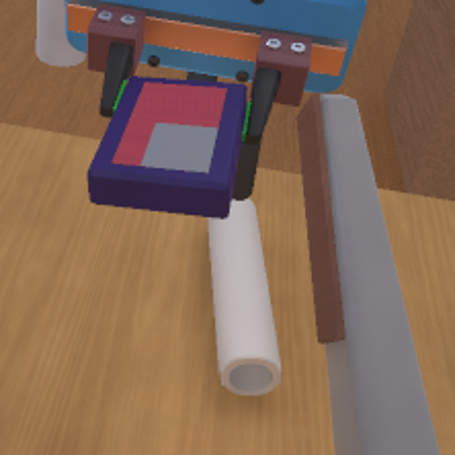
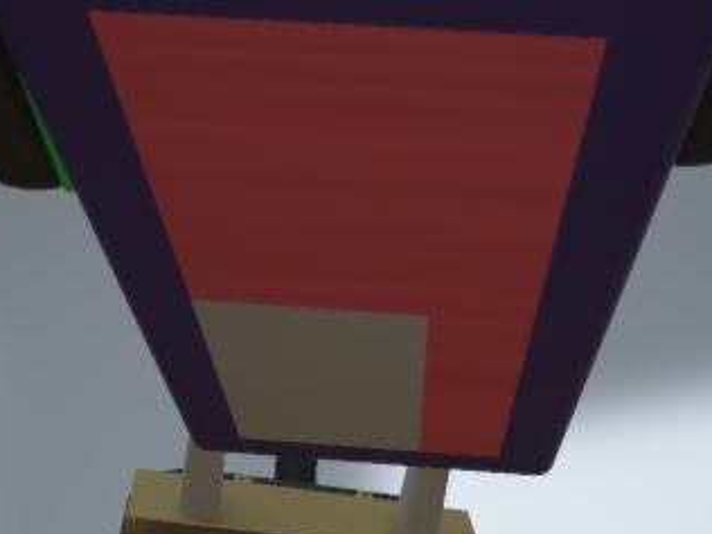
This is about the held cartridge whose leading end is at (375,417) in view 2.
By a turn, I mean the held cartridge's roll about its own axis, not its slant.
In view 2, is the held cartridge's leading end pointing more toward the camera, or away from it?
Away
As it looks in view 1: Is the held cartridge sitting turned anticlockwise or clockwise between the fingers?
Anticlockwise
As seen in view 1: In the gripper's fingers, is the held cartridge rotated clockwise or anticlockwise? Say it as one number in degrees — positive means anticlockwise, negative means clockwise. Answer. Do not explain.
+7.0
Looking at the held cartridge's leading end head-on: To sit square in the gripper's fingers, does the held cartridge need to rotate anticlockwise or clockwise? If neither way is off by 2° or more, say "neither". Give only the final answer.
Clockwise
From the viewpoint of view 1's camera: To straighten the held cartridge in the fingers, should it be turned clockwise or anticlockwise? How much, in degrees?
7.0° clockwise
